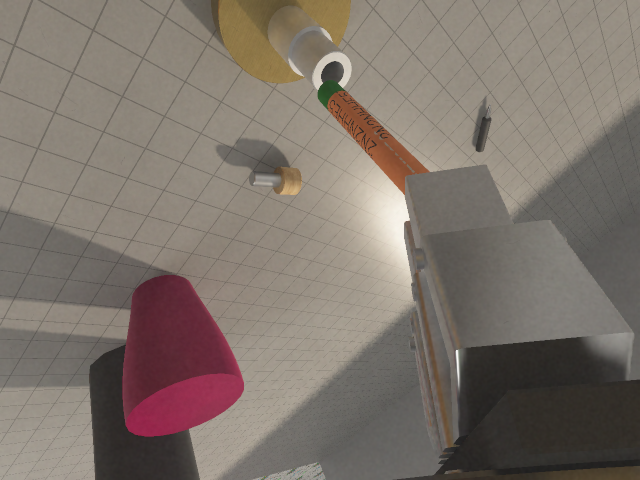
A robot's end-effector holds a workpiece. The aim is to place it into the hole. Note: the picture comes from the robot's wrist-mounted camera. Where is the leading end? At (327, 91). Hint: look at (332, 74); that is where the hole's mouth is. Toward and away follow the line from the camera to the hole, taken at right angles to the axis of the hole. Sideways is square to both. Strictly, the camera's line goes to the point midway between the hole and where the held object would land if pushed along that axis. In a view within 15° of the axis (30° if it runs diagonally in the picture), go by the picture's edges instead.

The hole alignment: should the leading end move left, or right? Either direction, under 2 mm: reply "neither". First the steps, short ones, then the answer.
Leading end at (327, 91), hole at (332, 74)
Gap along the axis ≈ 10.6 mm
Pushed straight in, it lands at (317, 80)
Its miss has a component of 15.2 px left
Scale that way ≈ 2.3 px/mm
Offset = 15.2 / 2.3 = 6.6 mm
Answer: right

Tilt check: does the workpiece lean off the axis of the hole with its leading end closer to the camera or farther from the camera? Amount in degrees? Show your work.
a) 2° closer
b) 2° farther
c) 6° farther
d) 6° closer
If it were straight, the workpiece would be seen about 37° from end-on
It's seen about 35° from end-on
Its tail end leans 37 - 35 = 2° closer to the camera, so its leading end points farther from the camera
Answer: b

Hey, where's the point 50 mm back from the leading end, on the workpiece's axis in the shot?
(385, 150)

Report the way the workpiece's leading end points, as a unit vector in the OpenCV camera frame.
[-0.40, -0.66, 0.64]

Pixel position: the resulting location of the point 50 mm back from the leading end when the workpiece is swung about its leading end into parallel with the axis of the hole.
(386, 155)
